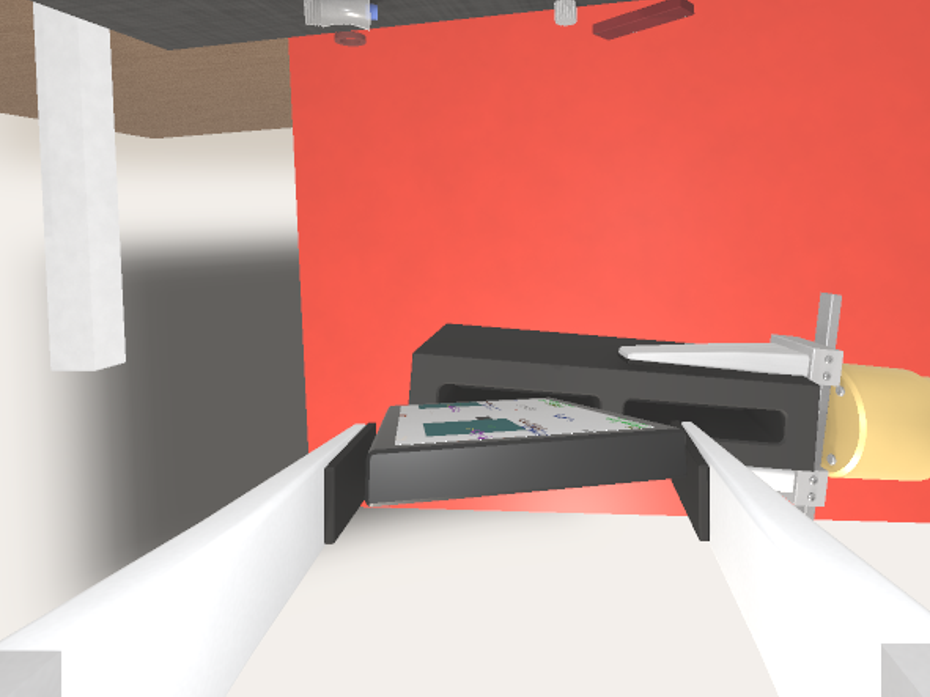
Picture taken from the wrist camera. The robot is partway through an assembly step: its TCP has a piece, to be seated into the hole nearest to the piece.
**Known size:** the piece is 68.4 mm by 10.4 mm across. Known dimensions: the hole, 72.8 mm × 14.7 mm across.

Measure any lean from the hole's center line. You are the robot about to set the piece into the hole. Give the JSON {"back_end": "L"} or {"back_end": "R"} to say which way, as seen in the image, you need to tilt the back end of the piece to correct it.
{"back_end": "L"}

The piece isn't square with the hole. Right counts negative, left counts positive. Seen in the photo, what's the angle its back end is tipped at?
-10°

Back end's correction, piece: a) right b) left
b

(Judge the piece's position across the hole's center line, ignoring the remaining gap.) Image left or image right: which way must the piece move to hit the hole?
Image right

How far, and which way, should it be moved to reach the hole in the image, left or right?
17.9 mm right

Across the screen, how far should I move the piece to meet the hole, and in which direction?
17.9 mm to the right

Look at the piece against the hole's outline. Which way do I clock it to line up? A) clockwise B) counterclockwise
A

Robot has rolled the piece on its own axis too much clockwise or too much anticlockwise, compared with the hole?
anticlockwise

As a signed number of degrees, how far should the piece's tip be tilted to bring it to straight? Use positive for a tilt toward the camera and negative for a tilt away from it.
+17°

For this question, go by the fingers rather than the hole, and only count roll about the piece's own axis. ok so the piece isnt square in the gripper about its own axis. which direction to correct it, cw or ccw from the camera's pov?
cw

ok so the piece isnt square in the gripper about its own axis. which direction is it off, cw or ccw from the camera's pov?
ccw

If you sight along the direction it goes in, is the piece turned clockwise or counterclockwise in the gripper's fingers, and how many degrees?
Counterclockwise, 2 degrees
